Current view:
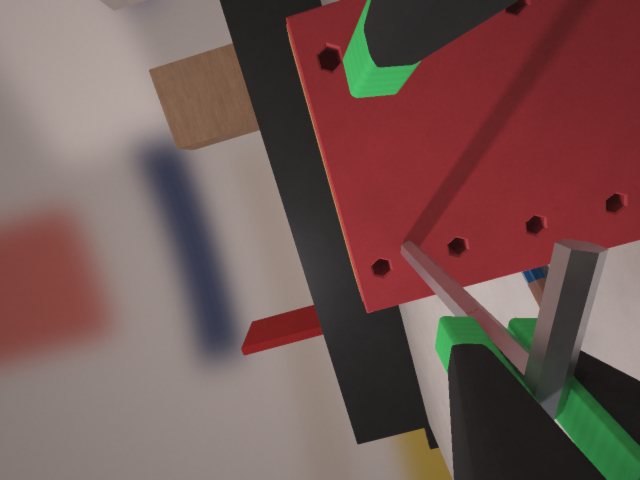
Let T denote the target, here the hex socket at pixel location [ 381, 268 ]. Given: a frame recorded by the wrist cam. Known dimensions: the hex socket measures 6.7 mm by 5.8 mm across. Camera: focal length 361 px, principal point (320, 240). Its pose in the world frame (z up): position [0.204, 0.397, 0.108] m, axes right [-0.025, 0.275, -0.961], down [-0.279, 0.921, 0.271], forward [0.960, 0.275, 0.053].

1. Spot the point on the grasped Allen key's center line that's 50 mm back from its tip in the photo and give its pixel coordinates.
(489, 333)
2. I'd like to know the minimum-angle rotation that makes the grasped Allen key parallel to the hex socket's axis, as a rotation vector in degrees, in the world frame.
[0, 3, -1]
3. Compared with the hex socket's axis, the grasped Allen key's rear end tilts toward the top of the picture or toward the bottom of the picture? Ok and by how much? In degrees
up, 1 degree
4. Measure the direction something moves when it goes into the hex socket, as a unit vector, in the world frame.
[1.00, -0.05, 0.00]
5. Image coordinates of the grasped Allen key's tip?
(408, 248)
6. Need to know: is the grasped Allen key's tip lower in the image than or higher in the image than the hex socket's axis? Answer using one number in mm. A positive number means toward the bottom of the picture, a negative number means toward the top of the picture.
-6.8
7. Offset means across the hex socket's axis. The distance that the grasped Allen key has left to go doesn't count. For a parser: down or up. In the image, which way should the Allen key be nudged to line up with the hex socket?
down
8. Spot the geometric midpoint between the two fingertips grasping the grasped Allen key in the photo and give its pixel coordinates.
(488, 334)
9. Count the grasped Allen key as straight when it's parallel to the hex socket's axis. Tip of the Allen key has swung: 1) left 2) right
1
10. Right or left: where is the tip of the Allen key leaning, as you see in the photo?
left
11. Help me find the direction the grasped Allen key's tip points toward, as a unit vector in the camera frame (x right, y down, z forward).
[-0.08, -0.30, 0.95]
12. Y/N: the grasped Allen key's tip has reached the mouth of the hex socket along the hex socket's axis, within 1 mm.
yes
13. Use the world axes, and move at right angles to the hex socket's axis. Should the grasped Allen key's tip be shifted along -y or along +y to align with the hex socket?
+y
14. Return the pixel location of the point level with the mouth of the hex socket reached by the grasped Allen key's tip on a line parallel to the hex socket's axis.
(408, 248)
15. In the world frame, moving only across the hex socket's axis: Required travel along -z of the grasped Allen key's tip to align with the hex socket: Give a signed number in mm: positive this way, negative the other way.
-9.8
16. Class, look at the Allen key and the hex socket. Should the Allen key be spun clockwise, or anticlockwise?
anticlockwise
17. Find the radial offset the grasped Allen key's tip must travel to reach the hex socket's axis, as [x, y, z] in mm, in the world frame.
[0.2, 4.3, 9.8]
